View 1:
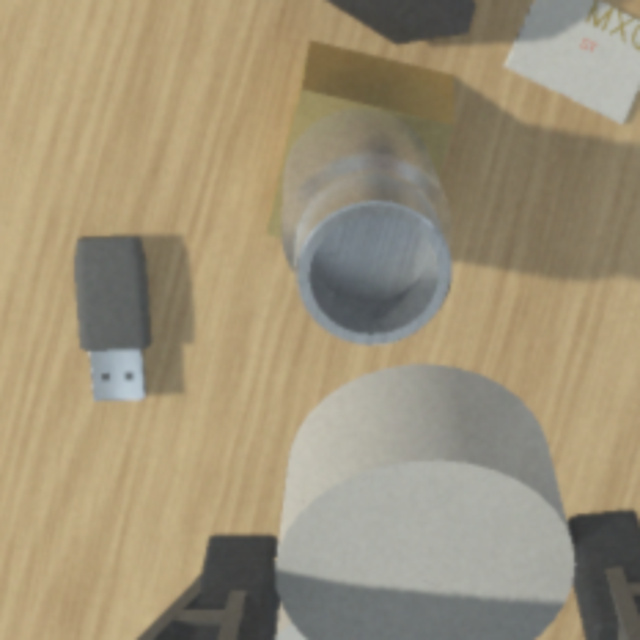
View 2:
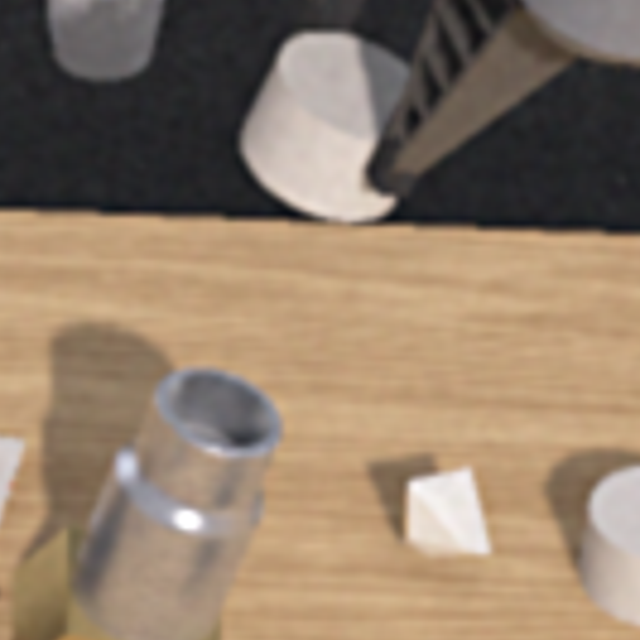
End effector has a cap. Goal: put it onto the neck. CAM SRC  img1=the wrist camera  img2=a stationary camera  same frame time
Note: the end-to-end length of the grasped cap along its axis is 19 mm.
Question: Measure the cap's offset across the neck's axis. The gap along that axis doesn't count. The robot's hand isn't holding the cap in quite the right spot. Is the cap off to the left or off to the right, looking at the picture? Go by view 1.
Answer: It's off to the right.

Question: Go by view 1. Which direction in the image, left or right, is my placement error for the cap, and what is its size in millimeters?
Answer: Right, 1.5 mm

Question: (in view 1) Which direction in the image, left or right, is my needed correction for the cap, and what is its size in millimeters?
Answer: Left, 1.5 mm

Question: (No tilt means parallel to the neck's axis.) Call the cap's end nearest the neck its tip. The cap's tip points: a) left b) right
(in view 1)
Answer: b

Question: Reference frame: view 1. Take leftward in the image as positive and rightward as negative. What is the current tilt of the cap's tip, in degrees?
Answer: -4°
